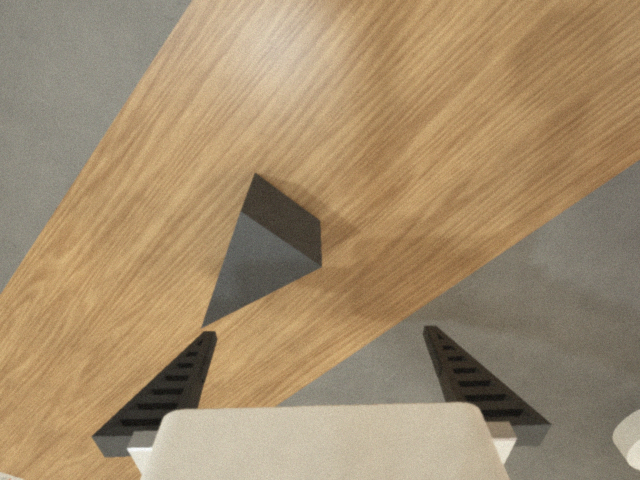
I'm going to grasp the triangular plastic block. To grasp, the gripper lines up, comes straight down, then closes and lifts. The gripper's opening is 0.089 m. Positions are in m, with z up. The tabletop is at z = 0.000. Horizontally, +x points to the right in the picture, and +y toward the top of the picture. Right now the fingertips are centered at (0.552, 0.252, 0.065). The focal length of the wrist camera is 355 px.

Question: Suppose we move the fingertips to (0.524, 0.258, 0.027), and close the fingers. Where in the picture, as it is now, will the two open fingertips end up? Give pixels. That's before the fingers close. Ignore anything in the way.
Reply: (176, 270) and (350, 265)

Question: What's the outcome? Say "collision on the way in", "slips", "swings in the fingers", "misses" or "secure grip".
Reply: secure grip
